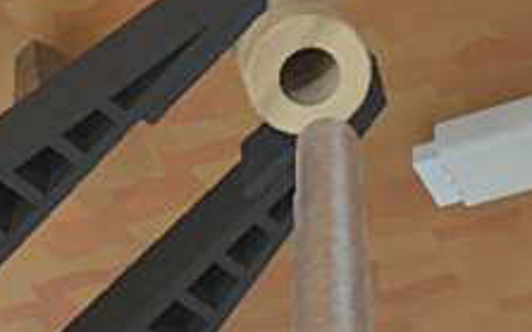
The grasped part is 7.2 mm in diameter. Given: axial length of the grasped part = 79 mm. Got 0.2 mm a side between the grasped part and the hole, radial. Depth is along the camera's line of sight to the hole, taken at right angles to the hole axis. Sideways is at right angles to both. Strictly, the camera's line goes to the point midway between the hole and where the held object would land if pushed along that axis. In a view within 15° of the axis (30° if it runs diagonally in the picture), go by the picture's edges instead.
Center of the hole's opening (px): (309, 76)
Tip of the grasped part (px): (328, 146)
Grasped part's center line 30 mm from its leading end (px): (331, 274)
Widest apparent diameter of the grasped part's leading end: 63 px
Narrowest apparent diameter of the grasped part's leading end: 58 px
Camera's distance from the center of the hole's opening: 17.5 cm
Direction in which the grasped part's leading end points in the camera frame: [0.03, -0.46, 0.89]
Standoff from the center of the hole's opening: 13 mm
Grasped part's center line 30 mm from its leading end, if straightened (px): (384, 267)
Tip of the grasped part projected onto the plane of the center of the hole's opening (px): (308, 104)
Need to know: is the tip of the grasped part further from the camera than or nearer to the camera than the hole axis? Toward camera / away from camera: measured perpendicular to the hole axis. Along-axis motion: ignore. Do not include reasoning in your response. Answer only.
Further
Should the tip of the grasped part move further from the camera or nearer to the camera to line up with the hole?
Nearer
